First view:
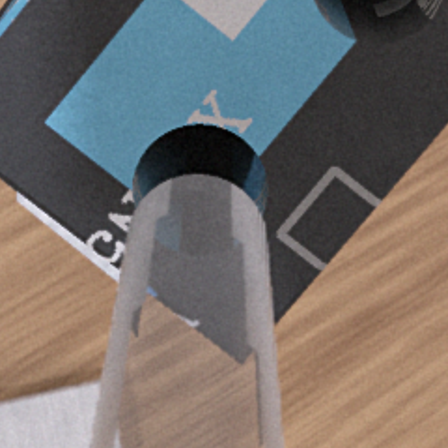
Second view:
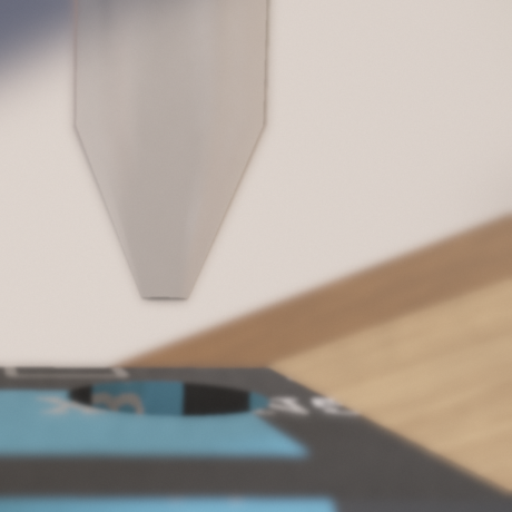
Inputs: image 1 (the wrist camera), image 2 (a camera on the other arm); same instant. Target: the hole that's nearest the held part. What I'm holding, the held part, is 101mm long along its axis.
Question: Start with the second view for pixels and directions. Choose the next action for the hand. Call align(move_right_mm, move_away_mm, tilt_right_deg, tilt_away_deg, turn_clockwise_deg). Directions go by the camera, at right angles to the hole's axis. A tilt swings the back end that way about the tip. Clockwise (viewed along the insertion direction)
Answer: align(0.2, 0.3, 0, 0, 0)
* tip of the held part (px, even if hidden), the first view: (198, 205)
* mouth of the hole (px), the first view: (199, 190)
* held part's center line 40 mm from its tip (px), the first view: (188, 425)
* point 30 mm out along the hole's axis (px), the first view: (193, 327)
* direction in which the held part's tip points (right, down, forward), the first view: [-0.01, -0.18, 0.98]
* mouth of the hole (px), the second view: (166, 397)
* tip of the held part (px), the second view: (164, 299)
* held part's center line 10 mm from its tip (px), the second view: (168, 107)
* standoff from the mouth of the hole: 5.3 mm
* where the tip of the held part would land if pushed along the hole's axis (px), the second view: (162, 398)
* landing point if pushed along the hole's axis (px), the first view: (199, 186)
